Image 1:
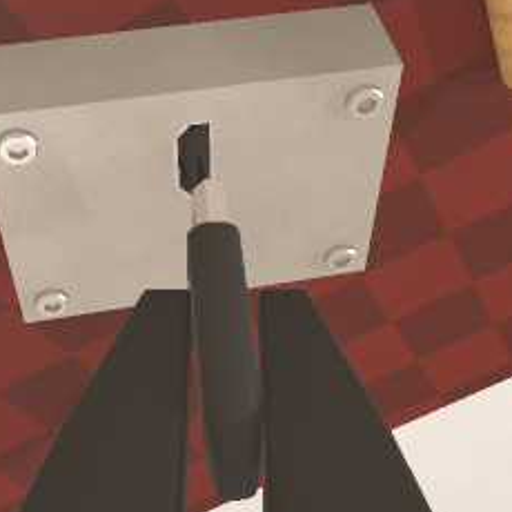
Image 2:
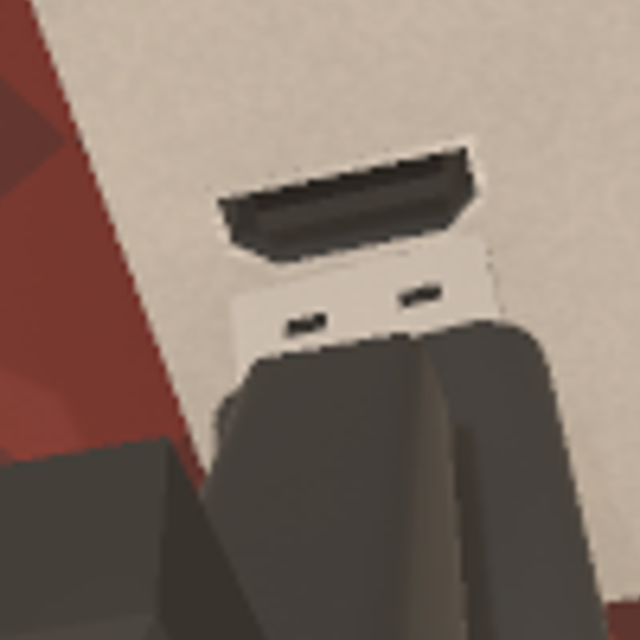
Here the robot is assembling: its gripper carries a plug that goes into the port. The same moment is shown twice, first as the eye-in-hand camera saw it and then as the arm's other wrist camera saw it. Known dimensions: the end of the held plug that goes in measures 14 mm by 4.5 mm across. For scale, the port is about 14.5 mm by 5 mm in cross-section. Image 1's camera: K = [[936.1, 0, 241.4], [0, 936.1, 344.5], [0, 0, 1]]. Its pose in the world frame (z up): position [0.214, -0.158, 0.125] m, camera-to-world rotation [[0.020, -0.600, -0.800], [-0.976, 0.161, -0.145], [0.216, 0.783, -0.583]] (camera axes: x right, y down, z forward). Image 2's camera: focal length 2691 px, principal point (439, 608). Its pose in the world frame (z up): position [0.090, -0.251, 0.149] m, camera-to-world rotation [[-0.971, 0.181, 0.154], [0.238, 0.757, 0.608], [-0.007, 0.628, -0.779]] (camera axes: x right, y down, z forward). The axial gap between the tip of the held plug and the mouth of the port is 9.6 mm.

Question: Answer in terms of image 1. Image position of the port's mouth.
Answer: (194, 161)
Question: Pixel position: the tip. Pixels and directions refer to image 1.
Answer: (207, 209)
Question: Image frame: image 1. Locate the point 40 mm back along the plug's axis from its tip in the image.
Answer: (234, 450)
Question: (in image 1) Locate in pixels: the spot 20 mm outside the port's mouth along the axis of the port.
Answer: (220, 254)
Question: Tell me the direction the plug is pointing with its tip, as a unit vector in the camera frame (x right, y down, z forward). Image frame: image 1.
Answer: [-0.11, -0.85, 0.52]
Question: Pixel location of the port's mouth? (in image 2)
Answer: (351, 210)
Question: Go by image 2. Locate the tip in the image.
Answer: (366, 294)
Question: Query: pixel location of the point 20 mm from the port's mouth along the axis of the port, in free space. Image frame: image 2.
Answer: (339, 411)
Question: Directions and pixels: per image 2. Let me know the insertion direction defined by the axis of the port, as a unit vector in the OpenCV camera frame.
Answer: [0.01, -0.63, 0.78]
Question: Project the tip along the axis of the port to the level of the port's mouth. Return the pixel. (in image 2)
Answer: (370, 204)
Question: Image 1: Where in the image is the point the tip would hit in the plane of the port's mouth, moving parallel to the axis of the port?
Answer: (195, 166)
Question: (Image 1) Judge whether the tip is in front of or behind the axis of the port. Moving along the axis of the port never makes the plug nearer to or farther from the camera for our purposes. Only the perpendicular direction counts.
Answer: Behind
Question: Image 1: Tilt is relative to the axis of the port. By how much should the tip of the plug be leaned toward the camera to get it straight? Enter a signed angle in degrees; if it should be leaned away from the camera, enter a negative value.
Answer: -4°
